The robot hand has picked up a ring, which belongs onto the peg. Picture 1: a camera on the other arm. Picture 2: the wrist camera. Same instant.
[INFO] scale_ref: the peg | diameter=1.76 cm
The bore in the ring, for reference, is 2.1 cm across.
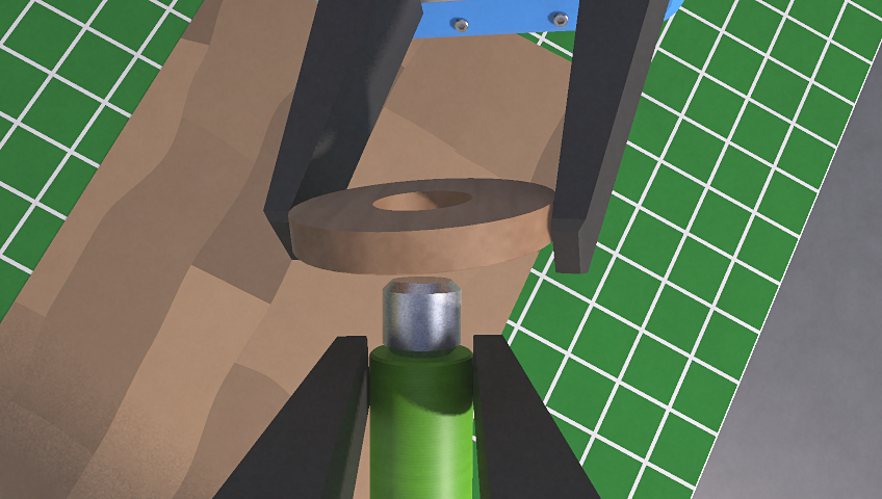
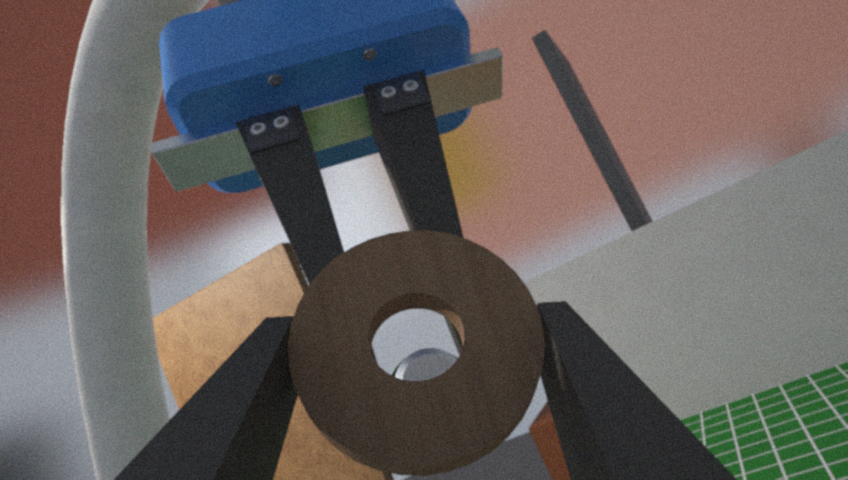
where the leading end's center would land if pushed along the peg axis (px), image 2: (418, 358)
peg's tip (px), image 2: (430, 382)

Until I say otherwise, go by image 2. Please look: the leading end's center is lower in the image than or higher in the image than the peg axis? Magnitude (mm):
6 mm higher

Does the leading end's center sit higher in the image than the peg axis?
yes
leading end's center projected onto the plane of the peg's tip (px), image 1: (425, 283)

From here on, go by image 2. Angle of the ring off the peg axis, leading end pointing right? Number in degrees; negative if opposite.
0
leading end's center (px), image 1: (425, 236)
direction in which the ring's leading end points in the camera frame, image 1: [0.07, 0.96, 0.26]
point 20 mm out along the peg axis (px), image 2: (428, 366)
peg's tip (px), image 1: (421, 279)
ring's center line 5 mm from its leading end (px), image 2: (416, 340)
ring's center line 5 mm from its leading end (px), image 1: (423, 213)

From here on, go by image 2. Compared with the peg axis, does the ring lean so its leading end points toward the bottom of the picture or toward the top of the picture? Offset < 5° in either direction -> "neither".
down

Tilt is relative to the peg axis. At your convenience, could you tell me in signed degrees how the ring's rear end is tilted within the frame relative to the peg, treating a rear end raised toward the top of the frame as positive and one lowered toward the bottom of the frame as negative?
+12°
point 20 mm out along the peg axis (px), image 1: (422, 190)
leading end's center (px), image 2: (417, 349)
